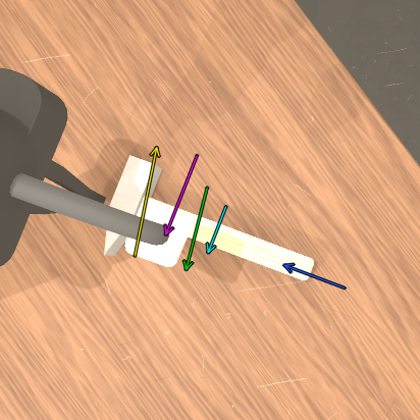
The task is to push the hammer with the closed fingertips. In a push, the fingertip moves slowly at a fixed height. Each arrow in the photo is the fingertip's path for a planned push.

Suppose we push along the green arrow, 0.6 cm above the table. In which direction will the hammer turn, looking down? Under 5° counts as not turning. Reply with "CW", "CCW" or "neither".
CW
